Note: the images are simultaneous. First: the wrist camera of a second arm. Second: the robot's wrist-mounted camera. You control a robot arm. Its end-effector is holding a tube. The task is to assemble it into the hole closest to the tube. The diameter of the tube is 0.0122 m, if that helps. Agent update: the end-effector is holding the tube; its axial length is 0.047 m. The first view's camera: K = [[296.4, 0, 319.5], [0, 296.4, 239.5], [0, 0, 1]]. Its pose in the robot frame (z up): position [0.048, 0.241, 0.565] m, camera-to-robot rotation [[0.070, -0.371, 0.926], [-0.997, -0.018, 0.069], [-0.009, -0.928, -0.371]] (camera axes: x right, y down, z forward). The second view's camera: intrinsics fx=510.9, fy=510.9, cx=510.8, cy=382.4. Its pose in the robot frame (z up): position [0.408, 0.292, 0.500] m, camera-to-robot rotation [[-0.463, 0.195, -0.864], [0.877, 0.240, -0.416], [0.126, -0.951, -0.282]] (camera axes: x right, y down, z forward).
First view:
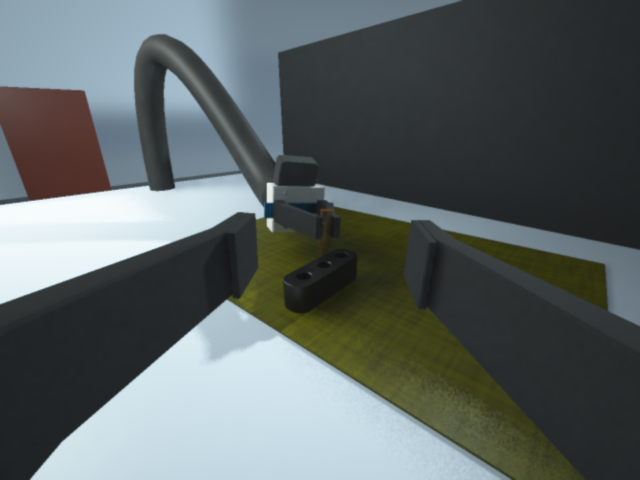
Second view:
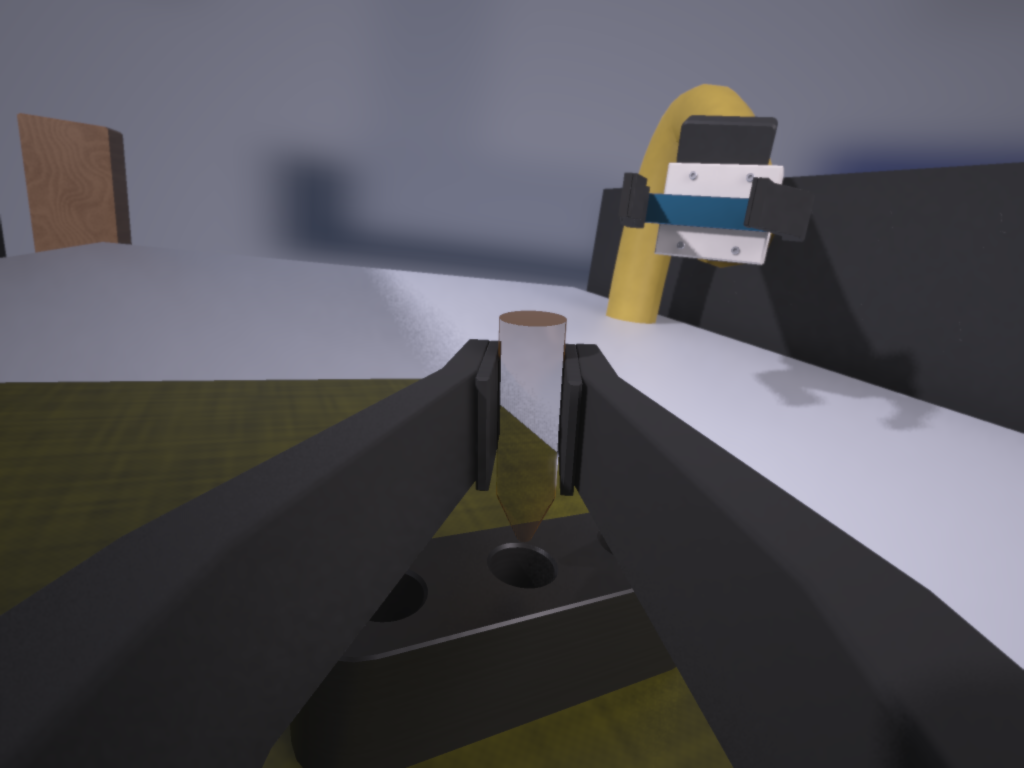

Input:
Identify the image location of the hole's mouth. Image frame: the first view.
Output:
[324, 264]
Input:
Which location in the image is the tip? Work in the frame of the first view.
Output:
[323, 256]
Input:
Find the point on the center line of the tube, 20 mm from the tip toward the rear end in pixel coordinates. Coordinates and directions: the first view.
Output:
[325, 237]
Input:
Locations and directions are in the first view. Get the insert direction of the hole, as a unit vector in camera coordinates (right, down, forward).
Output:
[0.01, 0.93, 0.37]
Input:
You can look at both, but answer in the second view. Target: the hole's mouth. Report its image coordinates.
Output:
[522, 564]
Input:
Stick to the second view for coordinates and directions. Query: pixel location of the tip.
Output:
[524, 537]
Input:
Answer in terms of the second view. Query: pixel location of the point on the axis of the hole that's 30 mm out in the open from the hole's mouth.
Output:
[542, 439]
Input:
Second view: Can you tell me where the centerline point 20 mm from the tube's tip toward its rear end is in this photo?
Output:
[527, 453]
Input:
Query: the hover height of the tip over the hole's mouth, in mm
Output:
8.2
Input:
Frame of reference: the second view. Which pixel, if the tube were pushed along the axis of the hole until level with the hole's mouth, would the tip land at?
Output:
[518, 570]
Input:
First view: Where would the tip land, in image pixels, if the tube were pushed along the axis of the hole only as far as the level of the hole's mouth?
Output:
[323, 263]
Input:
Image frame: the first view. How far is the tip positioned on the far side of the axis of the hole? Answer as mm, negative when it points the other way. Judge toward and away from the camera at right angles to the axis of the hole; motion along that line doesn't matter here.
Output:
+2.5
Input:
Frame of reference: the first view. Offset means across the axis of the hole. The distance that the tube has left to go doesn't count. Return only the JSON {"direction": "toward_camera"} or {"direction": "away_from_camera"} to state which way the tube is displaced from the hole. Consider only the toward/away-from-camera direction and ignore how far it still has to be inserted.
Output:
{"direction": "away_from_camera"}
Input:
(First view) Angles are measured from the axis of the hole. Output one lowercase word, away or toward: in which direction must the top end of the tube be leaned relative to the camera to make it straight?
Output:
toward
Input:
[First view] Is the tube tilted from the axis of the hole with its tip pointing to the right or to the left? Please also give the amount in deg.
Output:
3.6° left
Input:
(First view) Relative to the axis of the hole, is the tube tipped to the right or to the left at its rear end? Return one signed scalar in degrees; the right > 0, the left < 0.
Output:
+3.6
